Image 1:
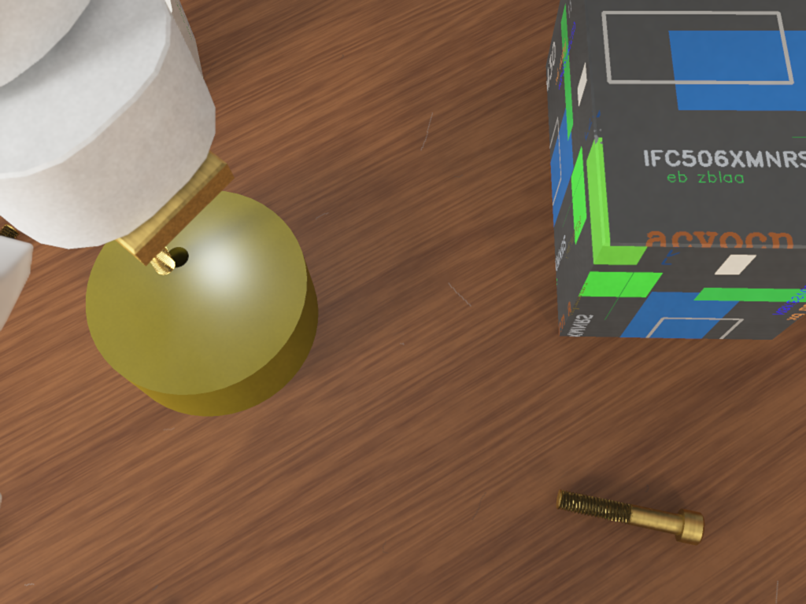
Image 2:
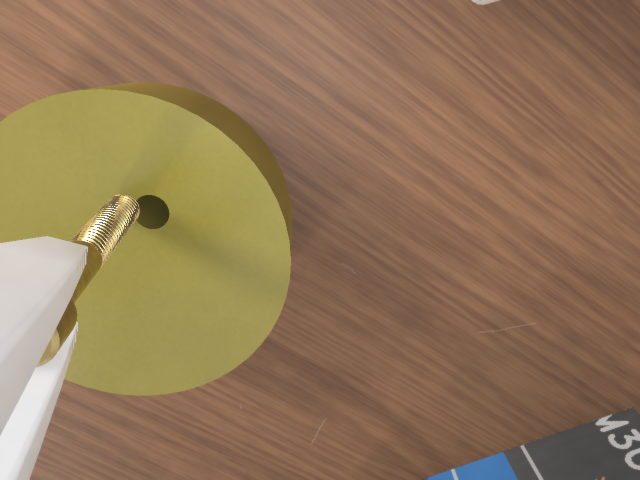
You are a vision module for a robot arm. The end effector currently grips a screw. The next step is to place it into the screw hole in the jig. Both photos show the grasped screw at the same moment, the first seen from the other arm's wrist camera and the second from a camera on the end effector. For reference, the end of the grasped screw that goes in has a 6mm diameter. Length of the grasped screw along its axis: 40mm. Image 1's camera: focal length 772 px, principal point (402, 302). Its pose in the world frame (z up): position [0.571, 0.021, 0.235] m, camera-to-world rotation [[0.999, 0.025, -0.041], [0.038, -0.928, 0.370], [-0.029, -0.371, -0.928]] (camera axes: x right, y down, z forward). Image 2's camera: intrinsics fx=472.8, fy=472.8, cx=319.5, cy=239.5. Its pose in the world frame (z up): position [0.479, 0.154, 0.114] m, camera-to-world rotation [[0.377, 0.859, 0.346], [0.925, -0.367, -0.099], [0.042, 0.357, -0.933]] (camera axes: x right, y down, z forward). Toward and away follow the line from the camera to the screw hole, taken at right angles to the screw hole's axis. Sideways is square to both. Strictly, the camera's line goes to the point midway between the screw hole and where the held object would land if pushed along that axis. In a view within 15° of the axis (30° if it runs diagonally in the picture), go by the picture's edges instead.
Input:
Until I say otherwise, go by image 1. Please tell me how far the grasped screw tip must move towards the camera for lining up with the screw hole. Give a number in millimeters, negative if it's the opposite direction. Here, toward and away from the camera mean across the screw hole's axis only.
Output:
-0.9
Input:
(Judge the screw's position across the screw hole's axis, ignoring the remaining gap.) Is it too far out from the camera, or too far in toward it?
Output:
Too far in toward the camera, 0.9 mm.
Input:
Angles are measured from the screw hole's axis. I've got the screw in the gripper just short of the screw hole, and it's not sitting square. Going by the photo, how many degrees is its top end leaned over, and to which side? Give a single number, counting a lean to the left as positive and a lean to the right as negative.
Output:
-3.1°
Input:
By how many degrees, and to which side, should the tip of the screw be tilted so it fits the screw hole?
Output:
3.1° to the right
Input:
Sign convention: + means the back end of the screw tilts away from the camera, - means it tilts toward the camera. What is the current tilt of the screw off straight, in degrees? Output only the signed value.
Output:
-2.9
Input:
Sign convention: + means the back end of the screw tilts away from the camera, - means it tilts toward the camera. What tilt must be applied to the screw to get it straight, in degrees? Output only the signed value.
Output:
+2.9
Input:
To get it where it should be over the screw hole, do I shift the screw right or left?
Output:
right
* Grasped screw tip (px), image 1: (164, 265)
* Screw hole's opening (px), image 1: (177, 257)
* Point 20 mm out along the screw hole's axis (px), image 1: (155, 226)
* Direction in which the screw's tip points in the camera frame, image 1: [-0.05, 0.36, 0.93]
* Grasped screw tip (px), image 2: (124, 208)
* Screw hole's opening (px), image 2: (151, 212)
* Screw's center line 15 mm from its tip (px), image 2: (95, 242)
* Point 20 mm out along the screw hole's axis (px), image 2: (113, 251)
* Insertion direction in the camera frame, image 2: [-0.04, -0.36, 0.93]
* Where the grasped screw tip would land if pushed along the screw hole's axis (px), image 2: (127, 206)
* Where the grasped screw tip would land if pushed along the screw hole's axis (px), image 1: (166, 267)
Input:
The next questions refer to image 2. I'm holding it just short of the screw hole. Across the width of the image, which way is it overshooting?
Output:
To the left.
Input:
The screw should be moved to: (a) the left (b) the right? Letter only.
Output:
b
